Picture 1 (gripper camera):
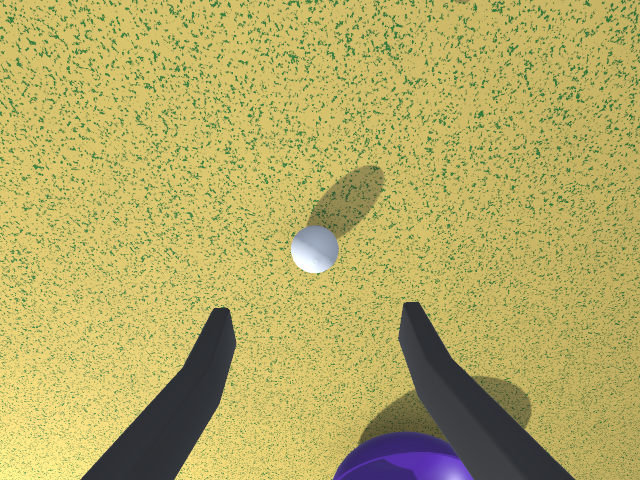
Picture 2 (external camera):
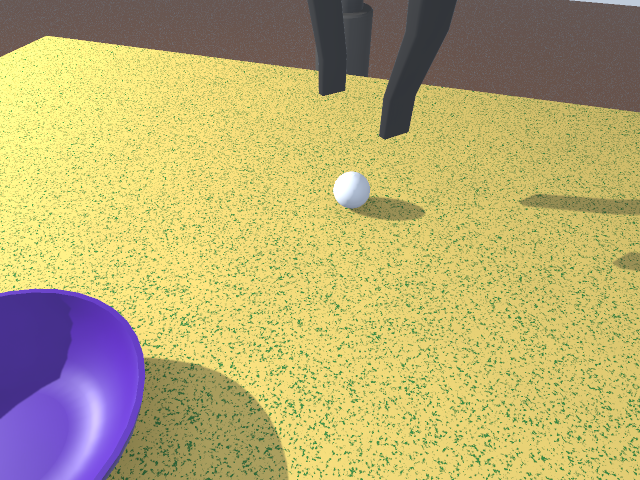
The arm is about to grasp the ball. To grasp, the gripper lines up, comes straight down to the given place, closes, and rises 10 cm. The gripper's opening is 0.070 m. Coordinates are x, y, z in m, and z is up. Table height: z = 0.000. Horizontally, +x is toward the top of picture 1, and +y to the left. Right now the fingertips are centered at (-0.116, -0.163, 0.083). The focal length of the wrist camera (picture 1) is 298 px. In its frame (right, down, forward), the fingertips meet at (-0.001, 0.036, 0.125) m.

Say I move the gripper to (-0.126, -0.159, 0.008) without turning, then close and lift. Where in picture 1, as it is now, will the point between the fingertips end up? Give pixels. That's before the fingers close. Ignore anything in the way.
(309, 253)

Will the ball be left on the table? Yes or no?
No

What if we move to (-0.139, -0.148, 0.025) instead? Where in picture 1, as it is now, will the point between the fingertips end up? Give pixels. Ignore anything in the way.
(292, 286)

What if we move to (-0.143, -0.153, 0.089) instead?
(296, 381)

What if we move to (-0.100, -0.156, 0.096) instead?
(299, 318)

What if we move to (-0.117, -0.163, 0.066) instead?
(316, 300)

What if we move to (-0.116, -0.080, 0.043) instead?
(159, 273)
